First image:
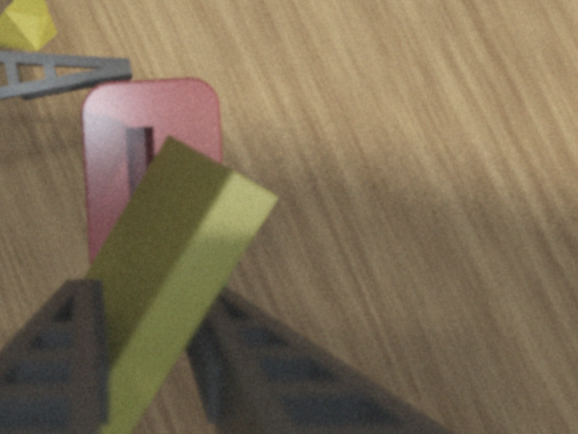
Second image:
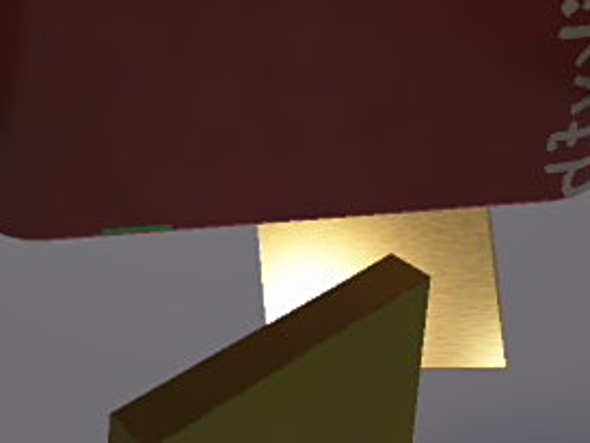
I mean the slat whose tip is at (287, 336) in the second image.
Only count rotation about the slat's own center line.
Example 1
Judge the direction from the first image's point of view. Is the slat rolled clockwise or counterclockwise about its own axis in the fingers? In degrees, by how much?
clockwise, 31°

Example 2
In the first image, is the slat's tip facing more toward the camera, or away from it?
away

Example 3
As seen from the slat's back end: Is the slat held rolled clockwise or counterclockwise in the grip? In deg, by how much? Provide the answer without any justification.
clockwise, 31°
